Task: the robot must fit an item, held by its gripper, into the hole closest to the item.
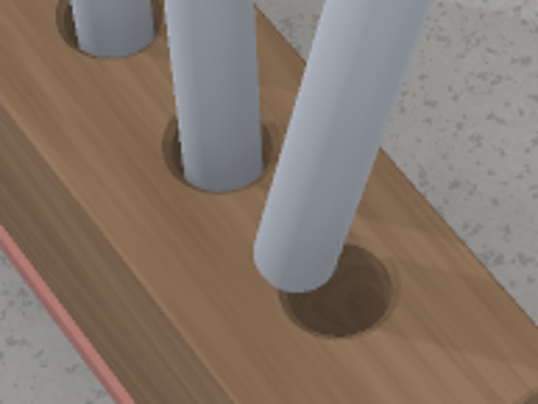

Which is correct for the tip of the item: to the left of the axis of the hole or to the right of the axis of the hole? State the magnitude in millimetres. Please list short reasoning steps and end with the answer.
Tip at (293, 258), hole at (339, 285)
Gap along the axis ≈ 2.5 mm
Pushed straight in, it lands at (294, 270)
Its miss has a component of 44.8 px to the left
Scale that way ≈ 9.35 px/mm
Offset = 44.8 / 9.35 = 4.8 mm
Final answer: left, 4.8 mm
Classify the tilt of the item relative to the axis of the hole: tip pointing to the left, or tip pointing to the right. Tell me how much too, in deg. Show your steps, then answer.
Tip at (293, 258)
30 mm back along its center line: (343, 106)
If it were straight, that would be at (288, 105)
The difference has a component of 55.2 px to the right
At about 10.64 px/mm, that's 55.2 / 10.64 = 5.2 mm
Its tail end leans asin(5.2 / 30) = 10° that way, so its tip points to the left
Final answer: left, 10°
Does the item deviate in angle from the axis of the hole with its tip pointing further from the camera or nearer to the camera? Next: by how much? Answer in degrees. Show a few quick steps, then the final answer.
If it were straight, the item would be seen about 29° from end-on
It's seen about 30° from end-on
Its tail end leans 30 - 29 = 1° further from the camera, so its tip points nearer to the camera
Final answer: nearer, 1°
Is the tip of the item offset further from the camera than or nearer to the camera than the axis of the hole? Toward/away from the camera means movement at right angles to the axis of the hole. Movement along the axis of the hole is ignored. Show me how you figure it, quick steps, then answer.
Tip at (293, 258), hole at (339, 285)
Gap along the axis ≈ 2.5 mm
Pushed straight in, it lands at (294, 270)
Its miss has a component of 15.6 px further from the camera
Scale that way ≈ 8.26 px/mm
Offset = 15.6 / 8.26 = 1.9 mm
Final answer: further
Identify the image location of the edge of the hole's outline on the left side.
(286, 285)
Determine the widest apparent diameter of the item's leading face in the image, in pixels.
76 px
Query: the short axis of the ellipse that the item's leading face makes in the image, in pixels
65 px
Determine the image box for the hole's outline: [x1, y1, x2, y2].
[286, 238, 392, 332]
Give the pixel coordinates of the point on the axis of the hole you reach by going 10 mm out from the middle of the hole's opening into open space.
(339, 239)
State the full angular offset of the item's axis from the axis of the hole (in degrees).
10°
